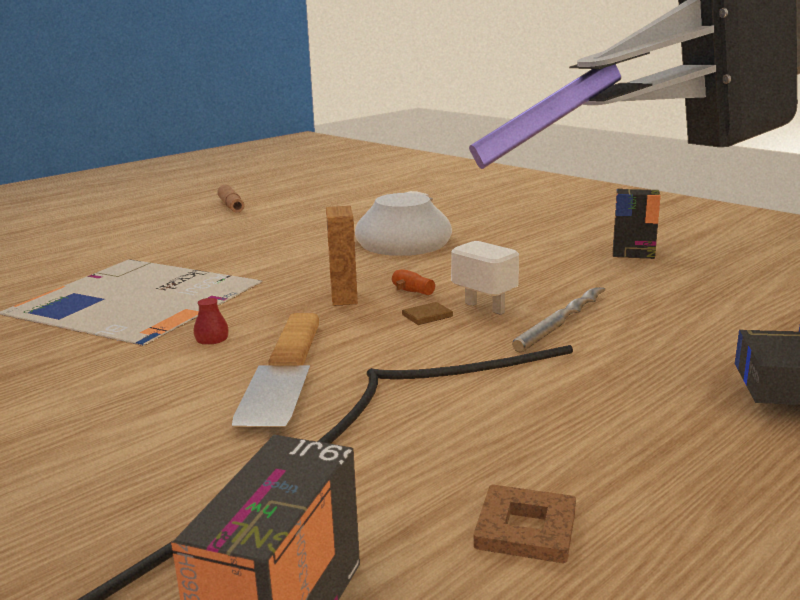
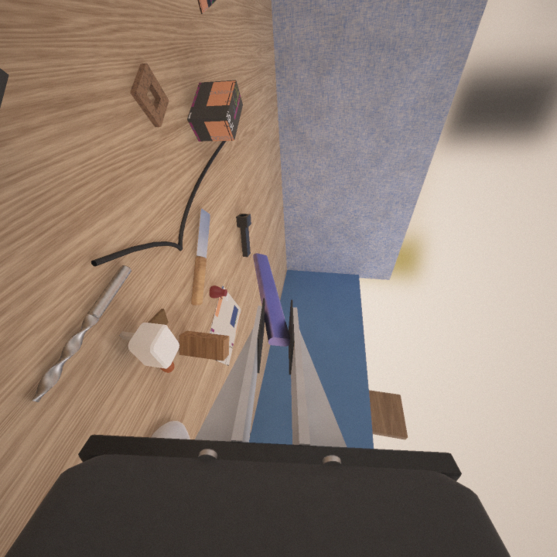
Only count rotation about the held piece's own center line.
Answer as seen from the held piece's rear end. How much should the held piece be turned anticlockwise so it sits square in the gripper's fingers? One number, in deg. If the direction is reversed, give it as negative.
16.4
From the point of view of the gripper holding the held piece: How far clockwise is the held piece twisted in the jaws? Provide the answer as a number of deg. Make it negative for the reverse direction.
16.4
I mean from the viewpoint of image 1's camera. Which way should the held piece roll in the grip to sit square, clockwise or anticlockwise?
Clockwise
